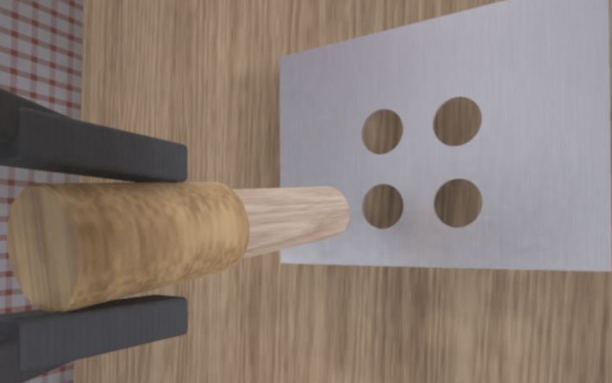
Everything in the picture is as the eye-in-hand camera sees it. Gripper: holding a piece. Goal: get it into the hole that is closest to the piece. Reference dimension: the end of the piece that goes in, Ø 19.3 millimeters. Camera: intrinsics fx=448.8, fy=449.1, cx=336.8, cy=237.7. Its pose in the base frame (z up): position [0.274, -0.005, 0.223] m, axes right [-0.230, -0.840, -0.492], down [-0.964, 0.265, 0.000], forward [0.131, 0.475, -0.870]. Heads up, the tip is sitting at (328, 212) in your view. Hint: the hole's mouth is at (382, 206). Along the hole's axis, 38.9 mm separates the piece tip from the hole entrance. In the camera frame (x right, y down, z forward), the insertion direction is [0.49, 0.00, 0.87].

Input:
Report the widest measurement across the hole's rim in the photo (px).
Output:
45 px
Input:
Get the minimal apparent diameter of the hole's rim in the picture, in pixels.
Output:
41 px
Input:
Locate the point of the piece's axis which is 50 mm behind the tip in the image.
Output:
(238, 224)
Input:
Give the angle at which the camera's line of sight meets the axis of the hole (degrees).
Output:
24°
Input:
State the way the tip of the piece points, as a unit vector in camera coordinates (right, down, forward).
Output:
[0.48, -0.12, 0.87]
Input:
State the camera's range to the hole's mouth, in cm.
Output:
20.2 cm
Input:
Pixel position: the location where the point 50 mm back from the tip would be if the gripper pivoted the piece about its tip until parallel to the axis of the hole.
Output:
(236, 203)
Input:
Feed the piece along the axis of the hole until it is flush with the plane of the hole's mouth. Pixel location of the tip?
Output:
(372, 216)
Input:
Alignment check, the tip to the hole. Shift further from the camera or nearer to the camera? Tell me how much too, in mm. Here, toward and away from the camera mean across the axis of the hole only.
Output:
nearer, 4.1 mm
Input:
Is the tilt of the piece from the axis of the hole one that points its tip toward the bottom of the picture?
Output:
no
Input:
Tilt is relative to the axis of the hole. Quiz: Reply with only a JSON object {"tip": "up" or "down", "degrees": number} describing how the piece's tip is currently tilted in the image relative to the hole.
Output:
{"tip": "up", "degrees": 7}
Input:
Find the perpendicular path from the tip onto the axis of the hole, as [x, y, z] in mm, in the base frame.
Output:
[3.0, -5.8, 0.0]
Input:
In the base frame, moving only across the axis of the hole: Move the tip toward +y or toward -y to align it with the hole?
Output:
-y
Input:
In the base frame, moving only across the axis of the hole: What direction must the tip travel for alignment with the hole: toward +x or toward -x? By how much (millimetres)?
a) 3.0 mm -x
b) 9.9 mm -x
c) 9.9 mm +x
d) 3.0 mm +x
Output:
d
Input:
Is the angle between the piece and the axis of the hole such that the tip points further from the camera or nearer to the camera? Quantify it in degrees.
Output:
further, 1°
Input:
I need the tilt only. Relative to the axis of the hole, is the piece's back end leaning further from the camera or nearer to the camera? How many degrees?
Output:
nearer, 1°
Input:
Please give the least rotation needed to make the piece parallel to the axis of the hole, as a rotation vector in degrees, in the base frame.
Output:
[2, 6, 0]
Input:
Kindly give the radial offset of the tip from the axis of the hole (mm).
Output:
6.6 mm
